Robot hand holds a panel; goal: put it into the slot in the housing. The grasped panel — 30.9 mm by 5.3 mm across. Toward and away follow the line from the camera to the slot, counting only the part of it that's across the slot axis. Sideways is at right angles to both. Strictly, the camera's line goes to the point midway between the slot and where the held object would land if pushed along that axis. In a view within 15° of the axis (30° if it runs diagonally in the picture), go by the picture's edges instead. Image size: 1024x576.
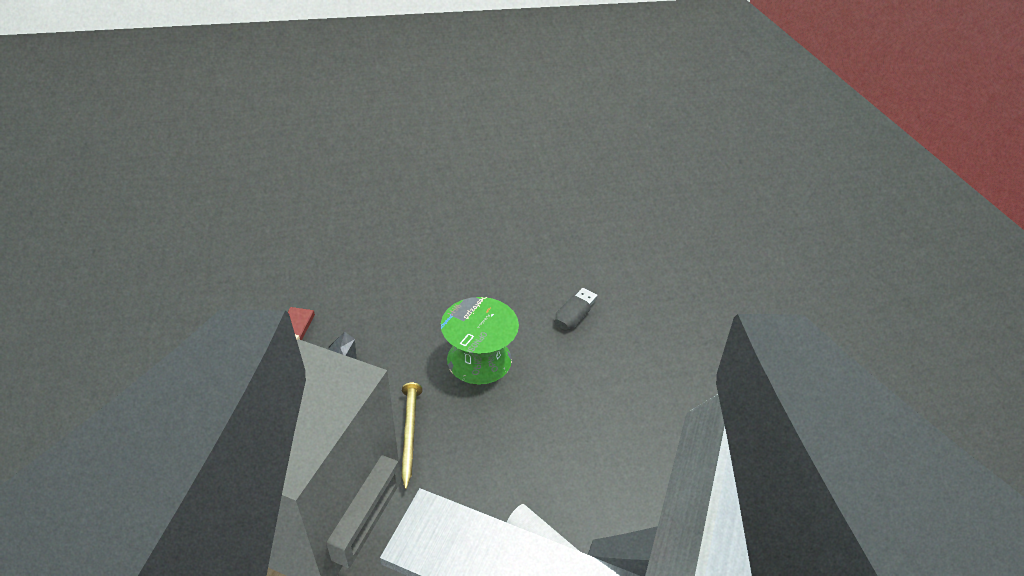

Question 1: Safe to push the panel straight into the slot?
Yes. It's lined up and straight, so push it straight in.
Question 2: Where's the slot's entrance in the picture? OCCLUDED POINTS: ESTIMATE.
(374, 513)
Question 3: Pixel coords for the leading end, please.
(400, 524)
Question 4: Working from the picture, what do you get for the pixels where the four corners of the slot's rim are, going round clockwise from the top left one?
(395, 473), (396, 483), (353, 555), (351, 546)
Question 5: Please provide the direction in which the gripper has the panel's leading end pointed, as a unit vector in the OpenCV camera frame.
[-0.93, -0.28, 0.25]
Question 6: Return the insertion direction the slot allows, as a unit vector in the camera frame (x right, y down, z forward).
[-0.93, -0.28, 0.25]
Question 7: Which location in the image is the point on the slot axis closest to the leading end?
(400, 523)
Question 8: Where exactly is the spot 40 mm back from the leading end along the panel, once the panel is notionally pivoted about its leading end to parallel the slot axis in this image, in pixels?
(497, 564)
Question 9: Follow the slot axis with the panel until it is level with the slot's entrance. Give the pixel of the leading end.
(374, 514)
